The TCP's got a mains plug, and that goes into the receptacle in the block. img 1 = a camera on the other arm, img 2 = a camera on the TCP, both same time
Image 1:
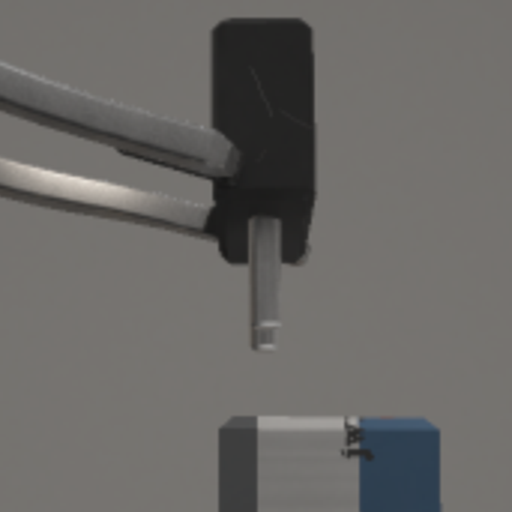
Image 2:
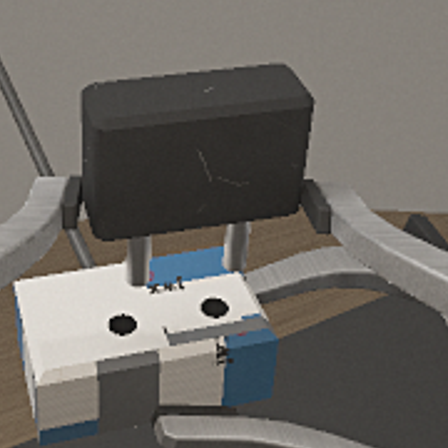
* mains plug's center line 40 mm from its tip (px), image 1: [260, 77]
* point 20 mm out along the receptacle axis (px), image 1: [283, 296]
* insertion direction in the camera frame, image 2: [-0.01, 0.87, 0.50]
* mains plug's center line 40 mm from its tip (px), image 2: [197, 93]

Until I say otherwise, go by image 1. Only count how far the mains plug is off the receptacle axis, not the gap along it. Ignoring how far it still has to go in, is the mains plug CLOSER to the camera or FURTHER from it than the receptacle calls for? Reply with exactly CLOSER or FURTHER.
CLOSER

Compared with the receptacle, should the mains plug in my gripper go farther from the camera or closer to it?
It should go farther from the camera.

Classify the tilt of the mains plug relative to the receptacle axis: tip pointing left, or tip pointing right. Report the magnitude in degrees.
right, 1°
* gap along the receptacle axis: 13.0 mm
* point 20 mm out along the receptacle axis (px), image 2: [172, 237]
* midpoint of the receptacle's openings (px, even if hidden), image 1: [284, 429]
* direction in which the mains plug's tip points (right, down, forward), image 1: [0.01, 0.99, -0.11]

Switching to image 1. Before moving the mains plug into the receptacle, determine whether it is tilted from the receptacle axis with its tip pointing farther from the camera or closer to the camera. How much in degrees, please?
0°
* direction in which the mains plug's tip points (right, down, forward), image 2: [-0.01, 0.86, 0.51]
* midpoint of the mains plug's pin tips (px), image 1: [265, 339]

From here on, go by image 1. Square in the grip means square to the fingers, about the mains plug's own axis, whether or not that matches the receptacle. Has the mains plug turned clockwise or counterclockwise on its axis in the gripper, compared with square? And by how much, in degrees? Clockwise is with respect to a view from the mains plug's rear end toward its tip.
counterclockwise, 14°
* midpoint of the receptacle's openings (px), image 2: [169, 316]
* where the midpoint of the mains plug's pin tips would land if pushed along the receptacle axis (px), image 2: [183, 324]
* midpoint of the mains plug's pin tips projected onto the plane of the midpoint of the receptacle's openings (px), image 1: [265, 428]
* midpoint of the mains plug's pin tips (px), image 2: [186, 273]

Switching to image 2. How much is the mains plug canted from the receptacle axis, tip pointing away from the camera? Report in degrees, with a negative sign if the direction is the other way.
1
